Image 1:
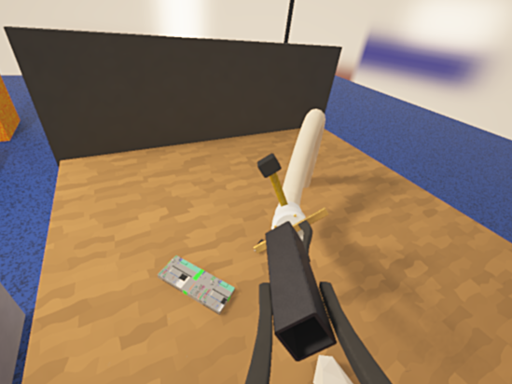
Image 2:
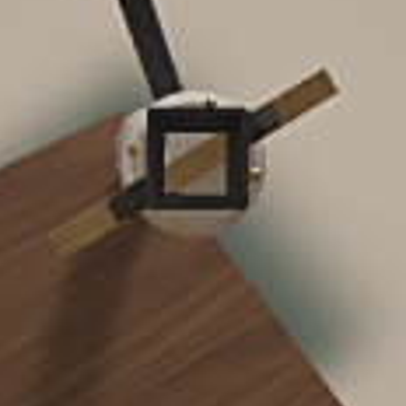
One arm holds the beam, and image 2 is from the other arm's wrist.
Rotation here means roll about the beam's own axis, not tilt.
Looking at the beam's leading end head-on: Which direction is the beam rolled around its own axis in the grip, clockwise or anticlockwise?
clockwise
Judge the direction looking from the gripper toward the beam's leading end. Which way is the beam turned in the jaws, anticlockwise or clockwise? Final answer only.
anticlockwise
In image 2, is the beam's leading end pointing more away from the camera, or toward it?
toward
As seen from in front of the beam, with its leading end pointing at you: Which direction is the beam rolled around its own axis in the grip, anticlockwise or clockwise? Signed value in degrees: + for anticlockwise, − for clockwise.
-32
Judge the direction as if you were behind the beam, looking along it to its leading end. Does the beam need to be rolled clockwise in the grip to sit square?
yes
